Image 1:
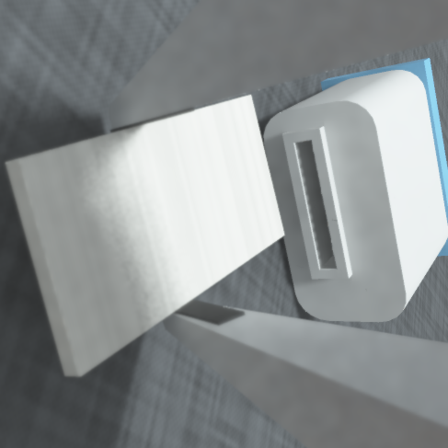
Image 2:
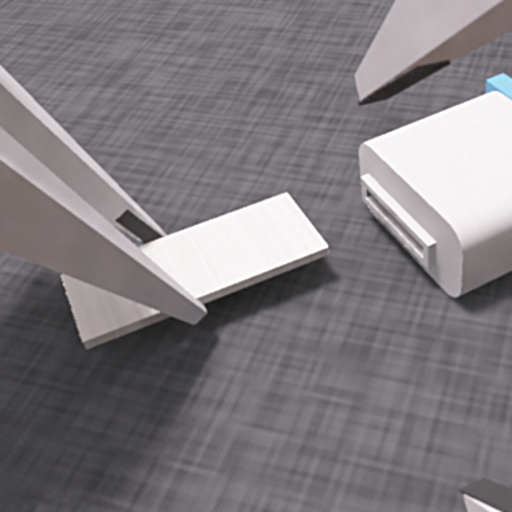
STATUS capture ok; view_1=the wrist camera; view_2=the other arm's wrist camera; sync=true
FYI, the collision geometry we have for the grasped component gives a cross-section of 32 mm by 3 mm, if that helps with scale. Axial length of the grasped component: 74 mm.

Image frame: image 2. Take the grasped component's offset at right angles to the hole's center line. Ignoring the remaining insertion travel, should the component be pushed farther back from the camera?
No.

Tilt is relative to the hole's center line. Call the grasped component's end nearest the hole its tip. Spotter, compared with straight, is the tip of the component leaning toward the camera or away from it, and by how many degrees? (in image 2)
Toward the camera, 2.3°

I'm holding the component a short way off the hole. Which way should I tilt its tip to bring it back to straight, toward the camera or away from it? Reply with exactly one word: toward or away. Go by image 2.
away

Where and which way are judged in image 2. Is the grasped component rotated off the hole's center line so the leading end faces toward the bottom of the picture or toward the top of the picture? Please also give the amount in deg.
Down, 2.2°

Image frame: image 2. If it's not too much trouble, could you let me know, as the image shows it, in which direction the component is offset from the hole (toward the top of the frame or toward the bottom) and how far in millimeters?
Toward the top of the frame, 10 mm

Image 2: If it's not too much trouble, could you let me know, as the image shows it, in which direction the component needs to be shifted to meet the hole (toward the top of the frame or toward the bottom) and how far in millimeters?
Toward the bottom of the frame, 10 mm

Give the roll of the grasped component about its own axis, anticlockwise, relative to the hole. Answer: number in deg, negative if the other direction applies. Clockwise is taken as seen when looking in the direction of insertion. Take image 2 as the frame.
3.2

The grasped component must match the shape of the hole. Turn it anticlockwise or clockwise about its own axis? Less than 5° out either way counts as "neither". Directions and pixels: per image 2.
neither

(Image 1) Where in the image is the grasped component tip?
(262, 166)

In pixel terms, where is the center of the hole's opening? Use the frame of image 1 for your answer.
(315, 206)

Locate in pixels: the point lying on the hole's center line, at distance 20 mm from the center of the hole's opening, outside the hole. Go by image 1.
(284, 232)

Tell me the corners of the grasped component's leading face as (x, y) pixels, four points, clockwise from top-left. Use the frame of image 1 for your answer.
(239, 97), (251, 94), (284, 234), (272, 236)

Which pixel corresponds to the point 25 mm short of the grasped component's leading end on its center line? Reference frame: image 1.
(208, 191)

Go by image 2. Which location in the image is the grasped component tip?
(307, 222)

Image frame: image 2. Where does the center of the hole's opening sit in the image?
(393, 221)

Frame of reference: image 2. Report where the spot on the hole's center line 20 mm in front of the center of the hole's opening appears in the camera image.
(336, 246)

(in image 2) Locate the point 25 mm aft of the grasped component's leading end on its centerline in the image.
(233, 250)

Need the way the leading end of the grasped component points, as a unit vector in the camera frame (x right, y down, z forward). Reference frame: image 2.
[0.89, -0.36, 0.26]

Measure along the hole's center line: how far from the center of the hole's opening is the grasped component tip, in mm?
21 mm

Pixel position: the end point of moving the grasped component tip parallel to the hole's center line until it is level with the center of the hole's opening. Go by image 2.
(366, 197)

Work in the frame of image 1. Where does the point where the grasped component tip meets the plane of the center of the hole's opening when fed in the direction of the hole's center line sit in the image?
(297, 144)

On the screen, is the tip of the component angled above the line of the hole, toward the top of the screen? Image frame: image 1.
No

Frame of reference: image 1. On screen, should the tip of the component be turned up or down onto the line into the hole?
up
